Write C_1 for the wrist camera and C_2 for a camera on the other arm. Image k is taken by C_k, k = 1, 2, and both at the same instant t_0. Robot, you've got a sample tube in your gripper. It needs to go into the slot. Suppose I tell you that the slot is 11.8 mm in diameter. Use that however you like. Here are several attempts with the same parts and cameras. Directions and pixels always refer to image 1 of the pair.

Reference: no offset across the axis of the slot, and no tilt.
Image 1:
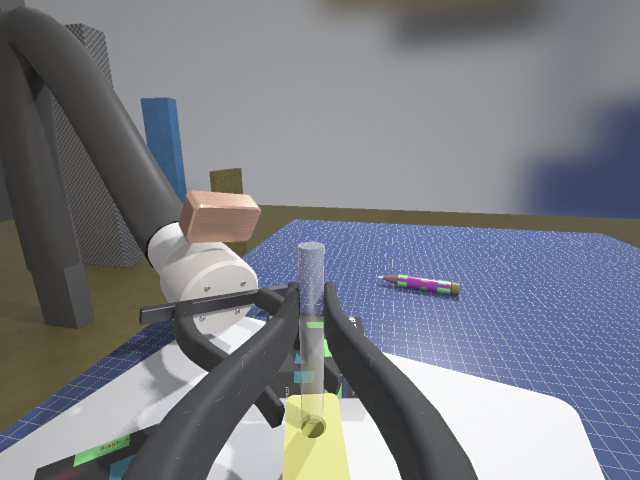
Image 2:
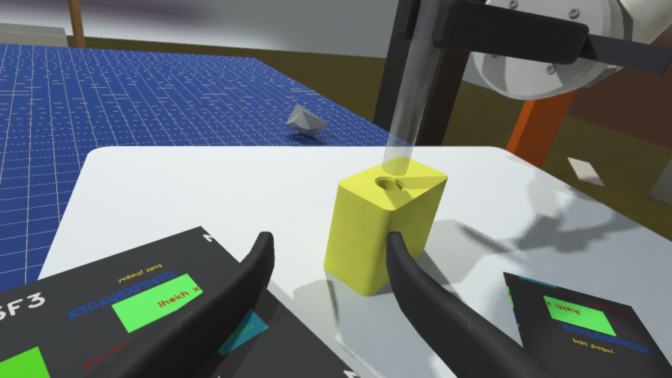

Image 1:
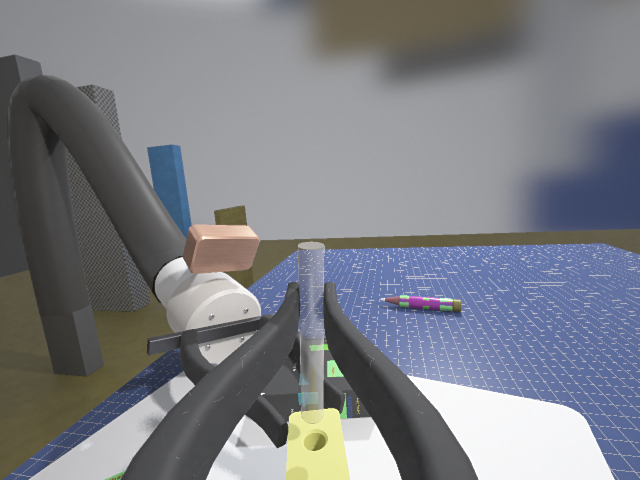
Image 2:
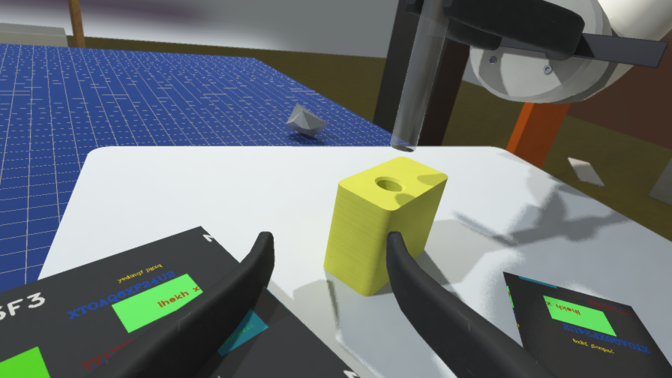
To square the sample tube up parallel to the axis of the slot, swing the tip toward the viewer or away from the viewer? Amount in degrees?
6° toward
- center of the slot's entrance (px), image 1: (314, 439)
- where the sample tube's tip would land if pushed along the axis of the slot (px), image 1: (314, 444)
